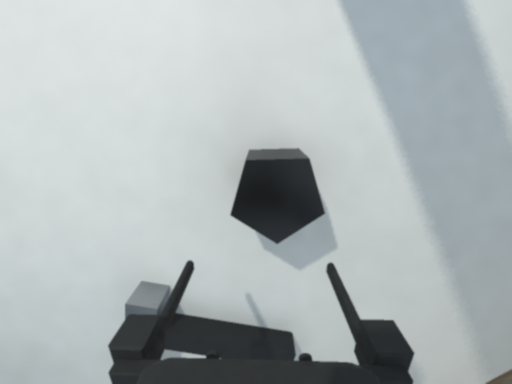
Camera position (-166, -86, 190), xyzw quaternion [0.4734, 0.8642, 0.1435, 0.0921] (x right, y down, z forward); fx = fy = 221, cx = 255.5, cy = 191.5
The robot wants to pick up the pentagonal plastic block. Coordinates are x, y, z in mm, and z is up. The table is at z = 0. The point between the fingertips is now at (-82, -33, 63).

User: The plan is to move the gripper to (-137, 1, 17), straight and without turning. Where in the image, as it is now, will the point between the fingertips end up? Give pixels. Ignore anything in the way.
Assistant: (329, 203)

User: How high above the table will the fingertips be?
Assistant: 17 mm

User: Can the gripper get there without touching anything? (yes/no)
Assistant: no

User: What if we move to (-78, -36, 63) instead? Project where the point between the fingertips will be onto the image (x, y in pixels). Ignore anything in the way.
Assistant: (253, 268)

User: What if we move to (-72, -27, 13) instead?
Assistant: (260, 241)

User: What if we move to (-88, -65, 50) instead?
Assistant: (226, 227)
